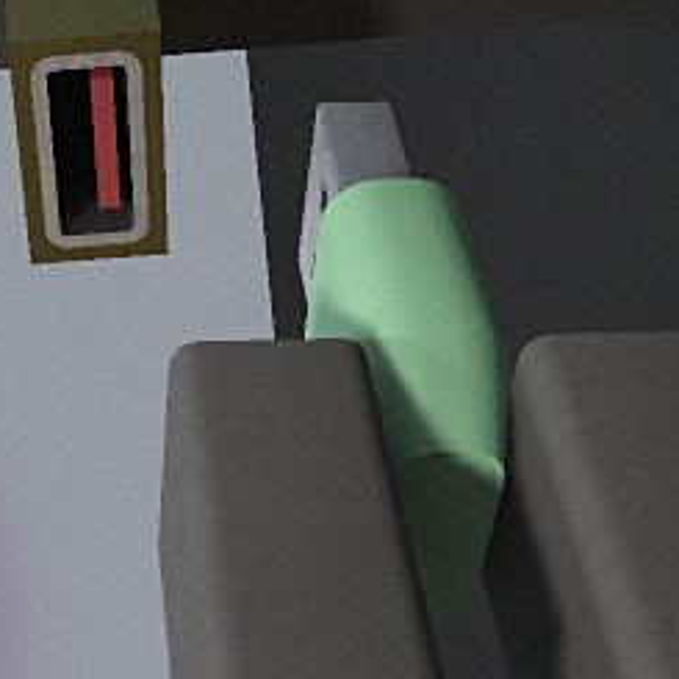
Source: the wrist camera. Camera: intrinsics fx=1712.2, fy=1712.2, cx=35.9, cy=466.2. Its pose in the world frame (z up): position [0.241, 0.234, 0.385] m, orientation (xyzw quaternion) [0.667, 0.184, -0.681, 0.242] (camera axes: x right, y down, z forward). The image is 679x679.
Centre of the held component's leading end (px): (342, 182)
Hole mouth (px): (92, 153)
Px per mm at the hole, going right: 16.0
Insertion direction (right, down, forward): [-0.02, -0.70, 0.71]
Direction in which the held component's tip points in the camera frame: [-0.02, -0.70, 0.71]
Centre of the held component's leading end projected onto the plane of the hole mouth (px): (340, 172)
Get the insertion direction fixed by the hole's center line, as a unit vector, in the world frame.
[-0.99, 0.17, 0.00]
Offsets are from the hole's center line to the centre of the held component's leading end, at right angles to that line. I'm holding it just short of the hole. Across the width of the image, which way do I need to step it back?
To the left.
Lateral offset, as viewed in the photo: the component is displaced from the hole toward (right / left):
Right
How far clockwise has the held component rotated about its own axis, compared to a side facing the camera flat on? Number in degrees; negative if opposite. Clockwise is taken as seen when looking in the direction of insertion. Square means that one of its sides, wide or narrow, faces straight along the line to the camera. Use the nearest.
18
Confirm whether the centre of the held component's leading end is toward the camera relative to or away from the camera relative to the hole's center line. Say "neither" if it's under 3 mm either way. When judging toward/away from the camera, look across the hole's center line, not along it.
Away
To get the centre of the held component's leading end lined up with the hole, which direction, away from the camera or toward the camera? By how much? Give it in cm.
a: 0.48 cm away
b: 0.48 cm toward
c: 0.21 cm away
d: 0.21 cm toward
b
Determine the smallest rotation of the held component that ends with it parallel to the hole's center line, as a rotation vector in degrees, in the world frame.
[0, 0, 0]
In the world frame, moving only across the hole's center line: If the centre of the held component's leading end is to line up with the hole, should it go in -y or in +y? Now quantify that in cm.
+y, 0.28 cm
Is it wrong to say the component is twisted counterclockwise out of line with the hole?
Yes
